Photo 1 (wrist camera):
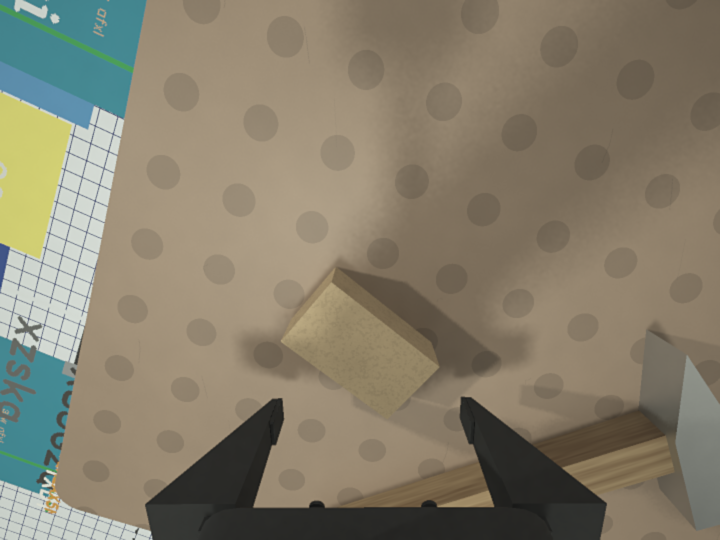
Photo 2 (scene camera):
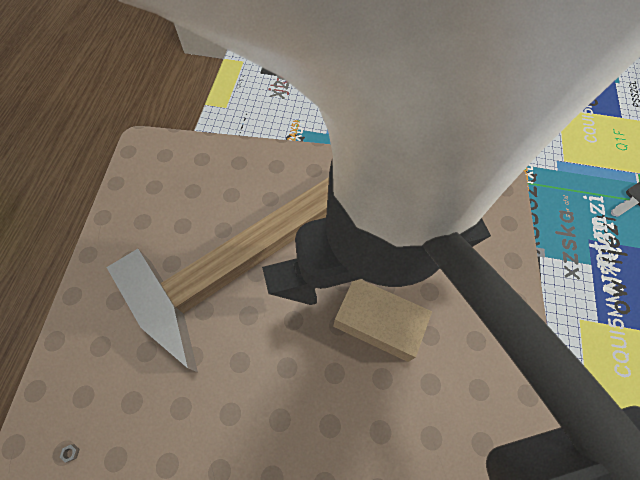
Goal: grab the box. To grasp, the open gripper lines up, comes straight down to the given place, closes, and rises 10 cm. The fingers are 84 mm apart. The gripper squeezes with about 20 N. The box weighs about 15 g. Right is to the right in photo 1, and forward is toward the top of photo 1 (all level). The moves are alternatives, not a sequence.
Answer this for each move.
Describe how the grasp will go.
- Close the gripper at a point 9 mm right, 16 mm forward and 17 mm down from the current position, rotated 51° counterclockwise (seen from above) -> It's held firmly, and lifts cleanly.
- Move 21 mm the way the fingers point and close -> It slips out as the fingers close.
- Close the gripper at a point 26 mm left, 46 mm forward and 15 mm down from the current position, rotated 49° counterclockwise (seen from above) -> It's held firmly, and lifts cleanly.
